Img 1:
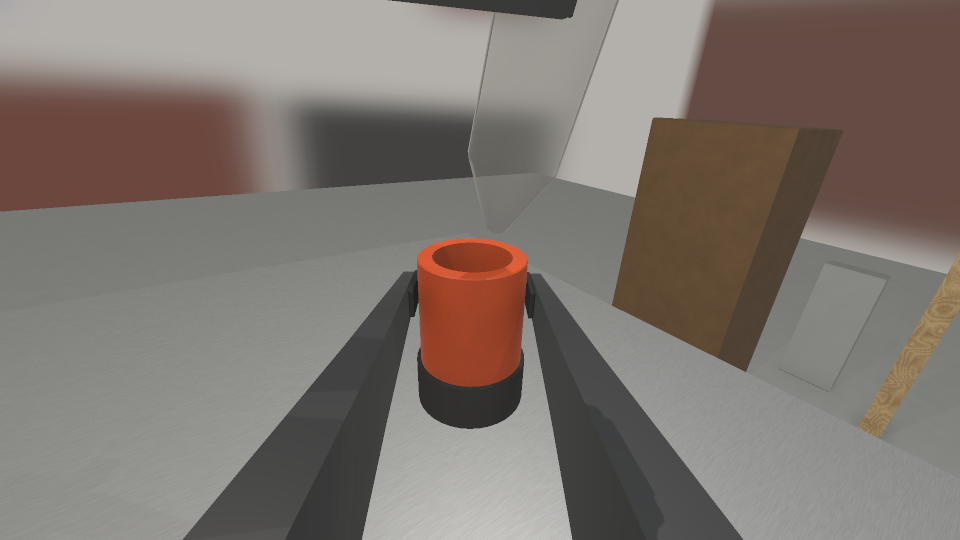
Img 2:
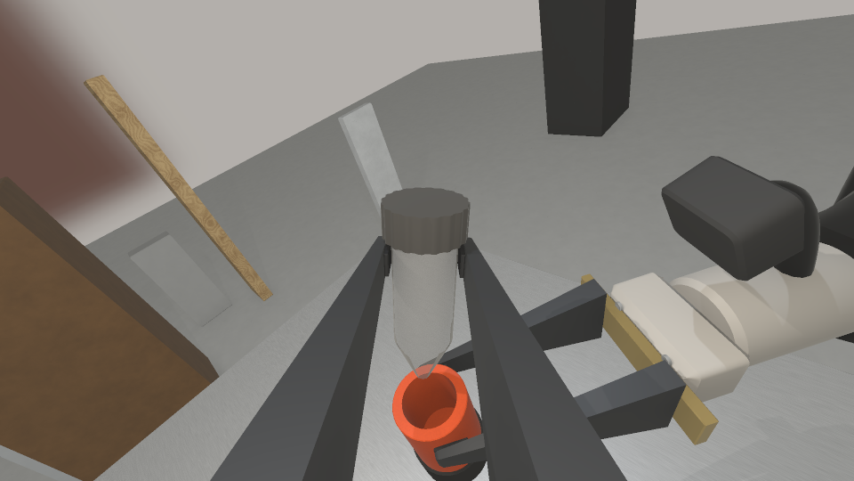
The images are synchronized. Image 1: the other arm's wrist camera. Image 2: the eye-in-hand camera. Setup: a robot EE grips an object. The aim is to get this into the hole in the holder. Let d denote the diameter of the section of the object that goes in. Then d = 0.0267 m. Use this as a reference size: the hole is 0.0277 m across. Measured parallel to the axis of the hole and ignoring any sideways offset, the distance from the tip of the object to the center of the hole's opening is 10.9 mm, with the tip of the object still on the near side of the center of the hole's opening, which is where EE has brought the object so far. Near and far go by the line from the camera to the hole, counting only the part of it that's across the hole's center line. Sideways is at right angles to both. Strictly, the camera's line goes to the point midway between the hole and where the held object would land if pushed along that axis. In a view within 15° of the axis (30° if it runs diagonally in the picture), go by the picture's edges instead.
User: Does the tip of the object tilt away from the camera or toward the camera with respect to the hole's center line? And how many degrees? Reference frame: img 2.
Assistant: Toward, 5 degrees
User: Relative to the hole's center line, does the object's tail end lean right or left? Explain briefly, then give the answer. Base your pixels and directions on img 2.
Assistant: Tip at (422, 373)
50 mm back along its center line: (424, 287)
If it were straight, that would be at (389, 308)
The difference has a component of 41.7 px right
At about 2.45 px/mm, that's 41.7 / 2.45 = 17.0 mm
Its tail end leans asin(17.0 / 50) = 20° that way, so its tip points left
Answer: Right
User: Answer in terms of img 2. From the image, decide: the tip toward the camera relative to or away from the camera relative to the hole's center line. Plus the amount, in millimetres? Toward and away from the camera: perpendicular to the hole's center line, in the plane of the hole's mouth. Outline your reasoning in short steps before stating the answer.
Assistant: Img 2: tip at (422, 373), hole at (428, 399)
Img 1: tip at (495, 227), hole at (472, 256)
Let g be the gap along the axis, d the offset away from img 2's camera, and s the offset to the right in img 2
s ≈ 3.1 mm
In img 2 it looks 11.3 mm out along the axis: 0.5 g + 0.87 d - 0.01 s = 11.3
In img 1 it looks 9.6 mm out along the axis: 0.93 g + 0.09 d - 0.36 s = 9.6
Solving: g = 10.9 mm, d = 6.8 mm
Answer: Away, 6.8 mm
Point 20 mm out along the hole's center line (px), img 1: (473, 198)
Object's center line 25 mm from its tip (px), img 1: (513, 157)
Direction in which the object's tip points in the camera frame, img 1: [-0.19, 0.73, 0.65]
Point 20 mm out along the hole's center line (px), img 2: (417, 378)
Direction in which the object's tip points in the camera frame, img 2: [-0.02, 0.90, 0.44]
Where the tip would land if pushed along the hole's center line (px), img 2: (428, 384)
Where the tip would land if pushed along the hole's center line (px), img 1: (494, 257)
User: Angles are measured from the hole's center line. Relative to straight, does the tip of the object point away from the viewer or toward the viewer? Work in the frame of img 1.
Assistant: away
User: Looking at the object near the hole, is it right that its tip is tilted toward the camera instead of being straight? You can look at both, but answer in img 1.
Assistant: No
